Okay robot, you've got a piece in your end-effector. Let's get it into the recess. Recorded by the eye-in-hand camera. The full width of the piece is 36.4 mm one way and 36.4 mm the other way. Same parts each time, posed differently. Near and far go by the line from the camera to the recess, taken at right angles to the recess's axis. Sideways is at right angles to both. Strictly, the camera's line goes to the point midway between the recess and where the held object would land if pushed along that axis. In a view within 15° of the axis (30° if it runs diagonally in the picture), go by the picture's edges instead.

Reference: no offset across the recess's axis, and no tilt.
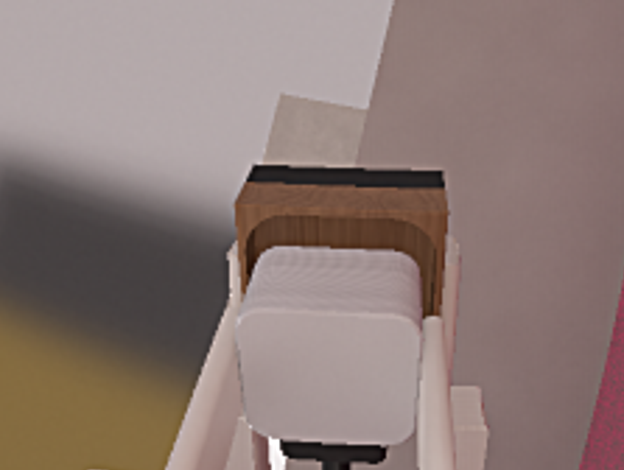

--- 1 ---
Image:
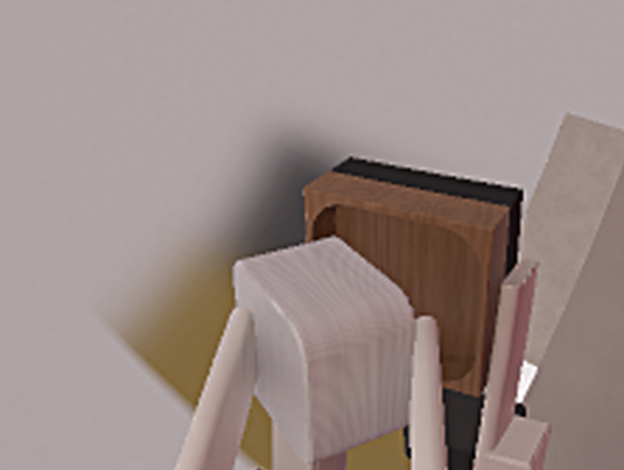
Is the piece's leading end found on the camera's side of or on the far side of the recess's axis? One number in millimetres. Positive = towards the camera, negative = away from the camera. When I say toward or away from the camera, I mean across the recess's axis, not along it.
1.8
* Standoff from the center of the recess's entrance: 15.4 mm

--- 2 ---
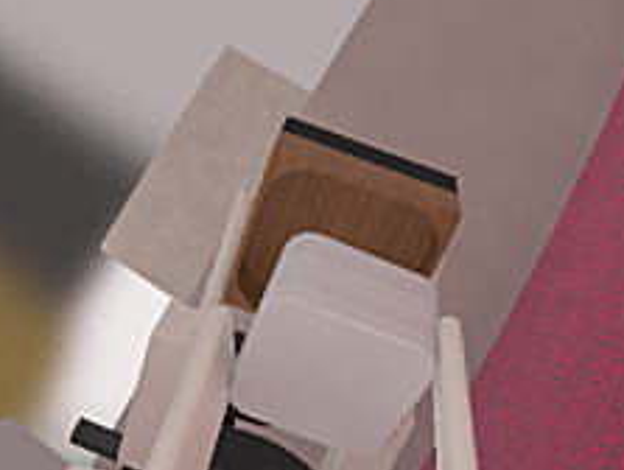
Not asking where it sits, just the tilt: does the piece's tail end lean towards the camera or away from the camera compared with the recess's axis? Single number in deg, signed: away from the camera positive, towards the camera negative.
3
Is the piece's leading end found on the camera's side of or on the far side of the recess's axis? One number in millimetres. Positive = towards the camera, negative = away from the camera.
-2.0
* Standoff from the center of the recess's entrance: 17.9 mm

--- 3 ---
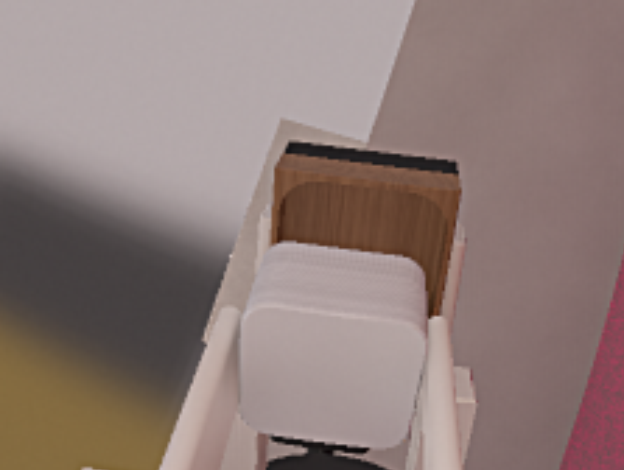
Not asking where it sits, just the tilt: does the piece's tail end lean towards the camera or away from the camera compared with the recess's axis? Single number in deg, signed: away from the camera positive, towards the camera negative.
3
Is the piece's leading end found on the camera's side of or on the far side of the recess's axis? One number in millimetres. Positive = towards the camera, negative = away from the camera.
1.0
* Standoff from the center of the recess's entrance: 28.0 mm

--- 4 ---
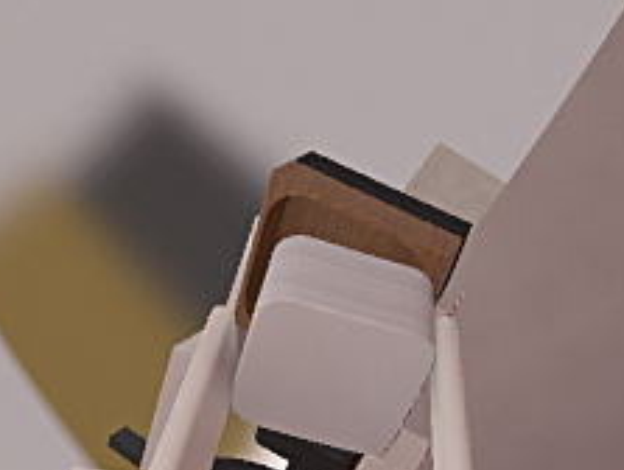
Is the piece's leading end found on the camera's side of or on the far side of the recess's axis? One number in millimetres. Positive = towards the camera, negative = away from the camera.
6.4
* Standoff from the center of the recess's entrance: 12.1 mm

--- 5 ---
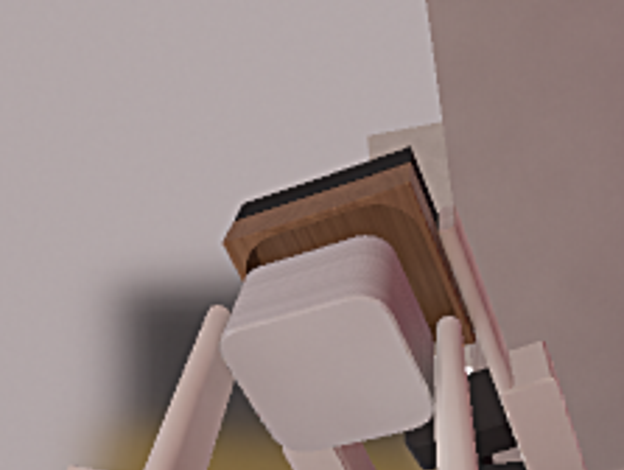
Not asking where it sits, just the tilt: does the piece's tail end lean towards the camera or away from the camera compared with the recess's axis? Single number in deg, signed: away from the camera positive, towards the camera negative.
0
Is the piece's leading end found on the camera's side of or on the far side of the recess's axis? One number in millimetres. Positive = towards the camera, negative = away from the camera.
1.4
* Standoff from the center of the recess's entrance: 10.1 mm
